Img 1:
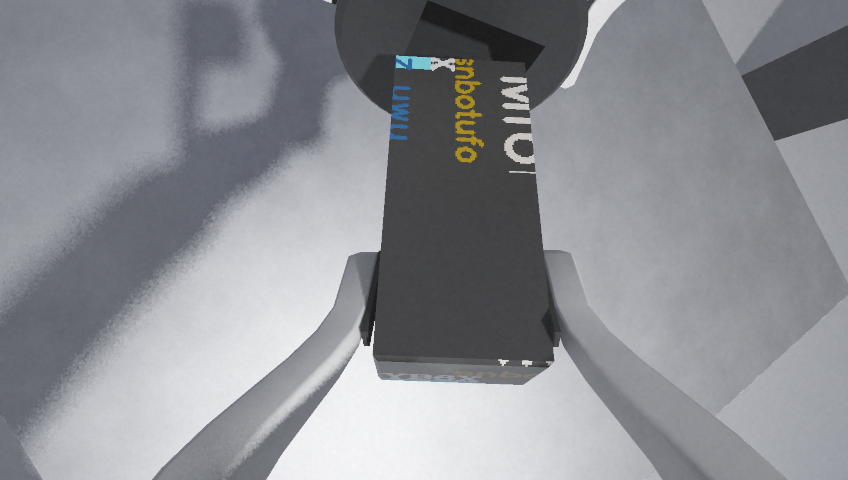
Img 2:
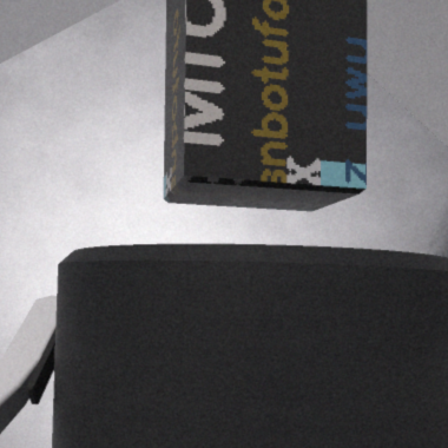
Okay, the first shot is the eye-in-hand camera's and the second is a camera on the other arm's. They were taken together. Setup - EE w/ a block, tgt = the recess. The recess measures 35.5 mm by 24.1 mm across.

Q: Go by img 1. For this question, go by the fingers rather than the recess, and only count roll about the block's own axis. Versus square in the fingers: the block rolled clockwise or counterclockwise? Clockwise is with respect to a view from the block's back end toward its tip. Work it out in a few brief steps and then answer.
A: Across its tip, its midline runs from (399, 85) to (511, 91)
Square in the fingers, that would run from (400, 89) to (512, 86)
So it's rolled about 7° clockwise
=> Clockwise

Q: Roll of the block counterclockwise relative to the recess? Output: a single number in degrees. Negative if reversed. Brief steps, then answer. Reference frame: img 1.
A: Across its tip, its midline runs from (399, 85) to (511, 91)
Matched to the recess, that would run from (403, 71) to (505, 103)
So it's rolled about 19° counterclockwise
=> 19

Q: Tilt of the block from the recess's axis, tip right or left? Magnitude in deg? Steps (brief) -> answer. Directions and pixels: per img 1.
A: Tip at (456, 88)
50 mm back along its center line: (456, 251)
If it were straight, that would be at (454, 248)
The difference has a component of 1.9 px right
At about 4.42 px/mm, that's 1.9 / 4.42 = 0.4 mm
Its back end leans asin(0.4 / 50) = 0° that way
=> 0°

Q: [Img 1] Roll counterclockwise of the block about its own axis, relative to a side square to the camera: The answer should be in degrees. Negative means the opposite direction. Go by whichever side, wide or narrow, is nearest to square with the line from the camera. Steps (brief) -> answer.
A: Across its tip, its midline runs from (399, 85) to (511, 91)
Square to the camera, that would run from (400, 89) to (512, 86)
So it's rolled about 6° clockwise
=> -6

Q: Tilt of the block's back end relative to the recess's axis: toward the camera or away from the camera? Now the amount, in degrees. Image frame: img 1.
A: Away, 1°
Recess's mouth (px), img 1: (469, 58)
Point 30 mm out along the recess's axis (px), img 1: (470, 139)
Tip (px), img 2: (258, 198)
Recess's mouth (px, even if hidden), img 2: (238, 259)
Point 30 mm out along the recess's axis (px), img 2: (243, 99)
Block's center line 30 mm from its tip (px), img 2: (260, 42)
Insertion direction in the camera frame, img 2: [-0.03, 1.00, -0.01]
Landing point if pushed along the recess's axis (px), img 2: (256, 260)
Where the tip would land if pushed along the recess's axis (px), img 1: (456, 58)
